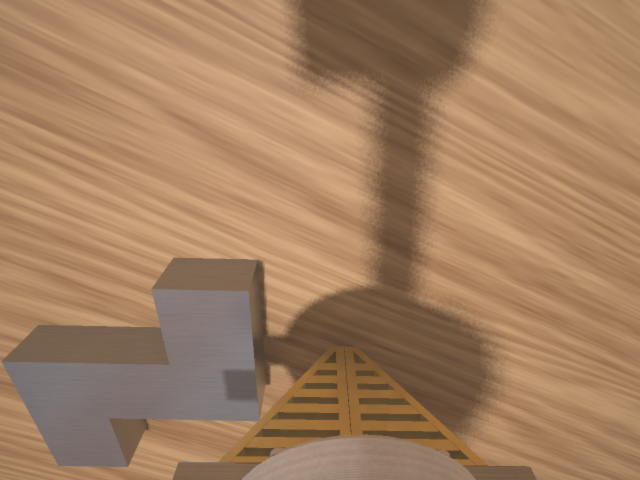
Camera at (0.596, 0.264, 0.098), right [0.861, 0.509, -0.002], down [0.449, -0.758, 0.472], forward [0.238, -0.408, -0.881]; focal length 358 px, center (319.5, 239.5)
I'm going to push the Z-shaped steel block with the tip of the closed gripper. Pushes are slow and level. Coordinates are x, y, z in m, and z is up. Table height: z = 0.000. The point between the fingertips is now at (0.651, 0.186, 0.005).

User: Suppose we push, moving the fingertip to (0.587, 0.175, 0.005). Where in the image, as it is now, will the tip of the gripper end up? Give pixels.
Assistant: (160, 300)

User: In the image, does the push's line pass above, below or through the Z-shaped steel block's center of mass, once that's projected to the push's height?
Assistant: Above it

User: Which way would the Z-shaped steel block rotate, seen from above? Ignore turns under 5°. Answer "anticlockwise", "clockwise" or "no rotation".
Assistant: anticlockwise

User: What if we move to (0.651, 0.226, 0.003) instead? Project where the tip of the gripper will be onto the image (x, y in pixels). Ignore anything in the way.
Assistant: (410, 268)
